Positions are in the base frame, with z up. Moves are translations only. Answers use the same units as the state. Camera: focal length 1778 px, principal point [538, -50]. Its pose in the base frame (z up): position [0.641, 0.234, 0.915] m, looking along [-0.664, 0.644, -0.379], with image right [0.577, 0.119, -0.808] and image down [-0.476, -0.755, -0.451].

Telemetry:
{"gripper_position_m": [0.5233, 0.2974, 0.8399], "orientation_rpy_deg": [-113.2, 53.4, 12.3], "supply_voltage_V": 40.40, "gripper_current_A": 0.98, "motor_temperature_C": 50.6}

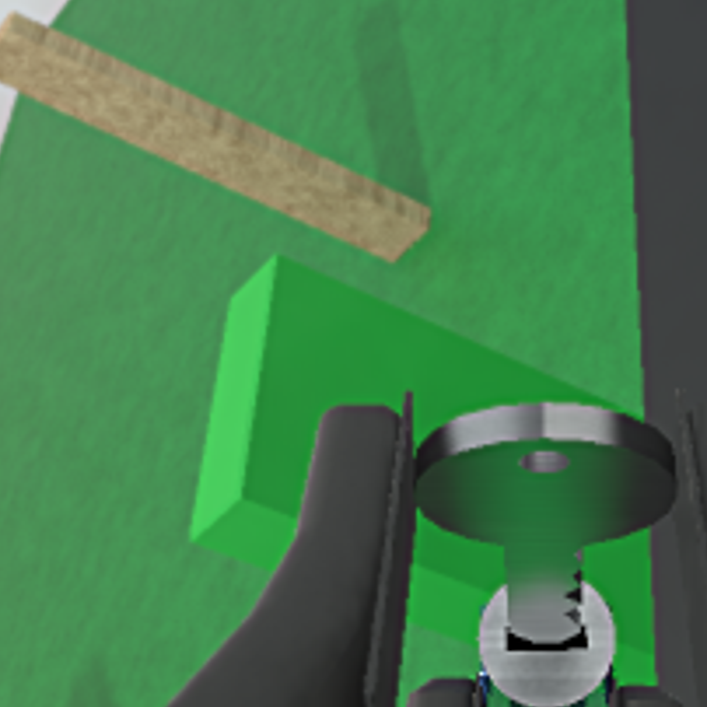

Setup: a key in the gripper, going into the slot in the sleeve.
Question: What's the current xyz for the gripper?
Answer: [0.5233, 0.2974, 0.8399]
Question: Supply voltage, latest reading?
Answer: 40.40 V
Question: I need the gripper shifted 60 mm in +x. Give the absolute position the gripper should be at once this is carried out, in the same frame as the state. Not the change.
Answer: [0.5833, 0.2974, 0.8399]
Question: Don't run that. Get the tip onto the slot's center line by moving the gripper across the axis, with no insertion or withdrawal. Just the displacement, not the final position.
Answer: [-0.0001, 0.0000, 0.0001]
